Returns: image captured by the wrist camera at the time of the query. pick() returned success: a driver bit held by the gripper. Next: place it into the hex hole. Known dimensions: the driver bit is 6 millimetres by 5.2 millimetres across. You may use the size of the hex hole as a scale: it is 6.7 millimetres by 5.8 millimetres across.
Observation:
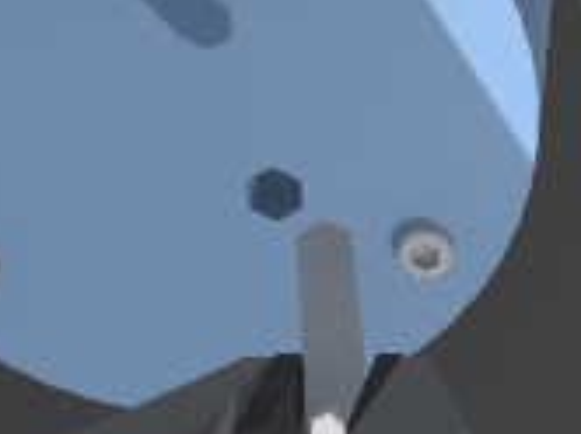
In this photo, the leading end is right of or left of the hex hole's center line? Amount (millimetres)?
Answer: Right, 6.3 mm
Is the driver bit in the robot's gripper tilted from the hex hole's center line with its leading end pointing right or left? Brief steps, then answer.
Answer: Leading end at (324, 245)
30 mm back along its center line: (338, 421)
If it were straight, that would be at (273, 430)
The difference has a component of 59.1 px right
At about 12.21 px/mm, that's 59.1 / 12.21 = 4.8 mm
Its back end leans asin(4.8 / 30) = 9° that way, so its leading end points left
Final answer: Left
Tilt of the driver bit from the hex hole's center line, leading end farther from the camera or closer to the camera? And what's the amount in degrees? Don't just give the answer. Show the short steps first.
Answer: Leading end at (324, 245)
30 mm back along its center line: (338, 421)
If it were straight, that would be at (273, 430)
The difference has a component of 22.9 px closer to the camera
At about 10.11 px/mm, that's 22.9 / 10.11 = 2.3 mm
Its back end leans asin(2.3 / 30) = 4° that way, so its leading end points farther from the camera
Final answer: Farther, 4 degrees
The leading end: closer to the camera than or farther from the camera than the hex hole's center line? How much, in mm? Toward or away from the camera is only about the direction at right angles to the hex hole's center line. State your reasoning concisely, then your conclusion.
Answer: Leading end at (324, 245), hex hole at (274, 194)
Gap along the axis ≈ 22.9 mm
Pushed straight in, it lands at (354, 136)
Its miss has a component of 78.1 px closer to the camera
Scale that way ≈ 8.23 px/mm
Offset = 78.1 / 8.23 = 9.5 mm
Final answer: Closer, 9.5 mm
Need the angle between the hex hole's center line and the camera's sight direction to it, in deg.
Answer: 30 degrees
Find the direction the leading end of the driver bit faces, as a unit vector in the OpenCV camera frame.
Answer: [-0.19, -0.37, 0.91]
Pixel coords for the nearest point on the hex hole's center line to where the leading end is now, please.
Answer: (236, 308)
